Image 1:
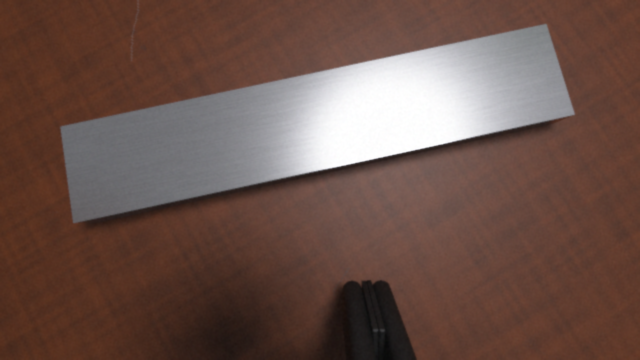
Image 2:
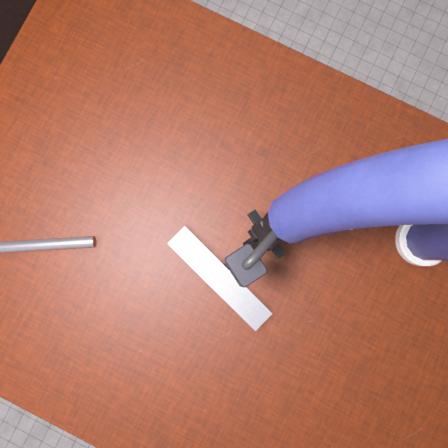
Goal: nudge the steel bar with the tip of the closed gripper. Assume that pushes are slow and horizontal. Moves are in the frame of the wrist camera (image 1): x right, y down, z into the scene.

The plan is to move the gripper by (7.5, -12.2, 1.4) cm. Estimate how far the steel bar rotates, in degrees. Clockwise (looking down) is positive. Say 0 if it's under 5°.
-21

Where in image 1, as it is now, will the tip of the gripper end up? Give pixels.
(528, 23)

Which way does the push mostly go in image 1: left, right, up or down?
up
